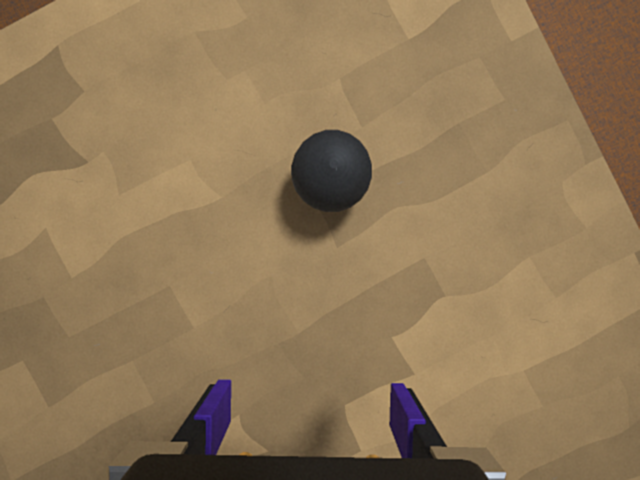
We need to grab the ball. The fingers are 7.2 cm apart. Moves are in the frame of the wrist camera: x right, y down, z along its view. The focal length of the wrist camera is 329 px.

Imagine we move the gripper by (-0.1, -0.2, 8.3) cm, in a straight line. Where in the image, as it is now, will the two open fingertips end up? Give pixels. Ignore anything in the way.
(261, 339) and (363, 342)

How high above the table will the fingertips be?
-0.5 cm

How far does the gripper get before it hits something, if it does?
About 7.9 cm

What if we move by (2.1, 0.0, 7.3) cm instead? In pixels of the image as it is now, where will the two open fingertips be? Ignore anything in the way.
(291, 348) and (397, 350)

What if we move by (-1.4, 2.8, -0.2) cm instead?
(198, 465) and (359, 468)
